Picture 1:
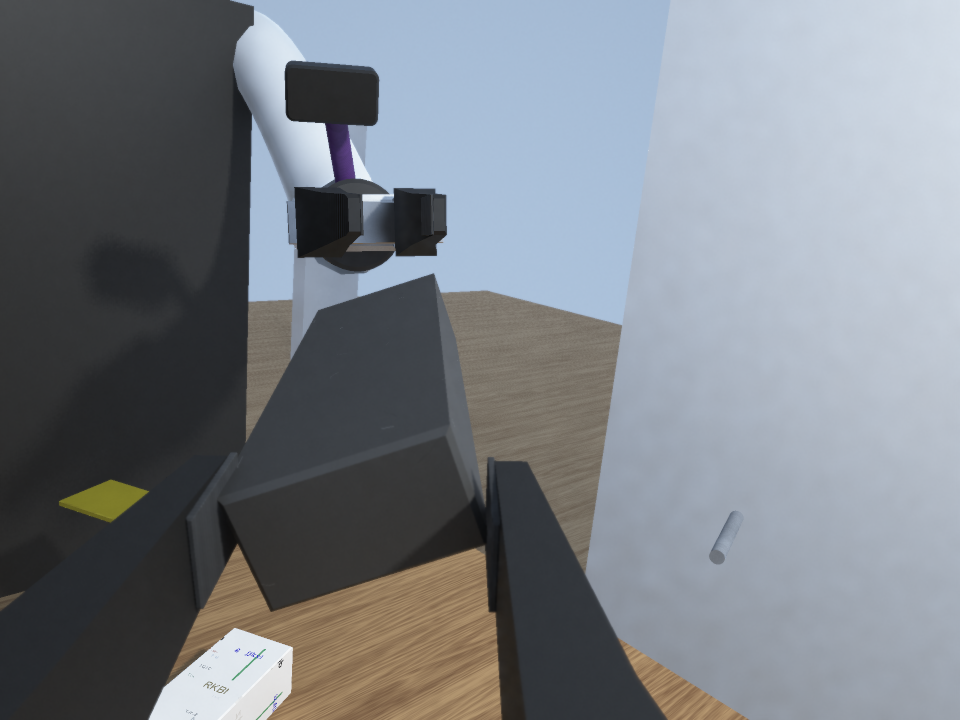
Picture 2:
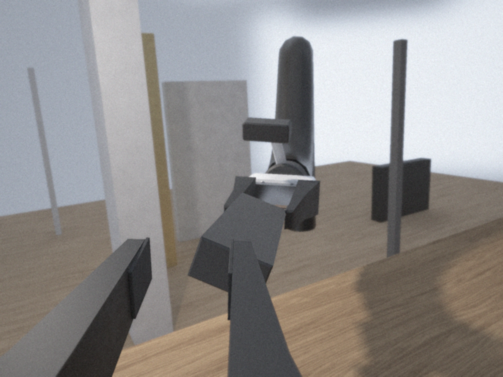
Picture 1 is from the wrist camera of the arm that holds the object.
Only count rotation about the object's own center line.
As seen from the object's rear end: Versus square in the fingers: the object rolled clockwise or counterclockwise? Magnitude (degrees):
19 degrees counterclockwise
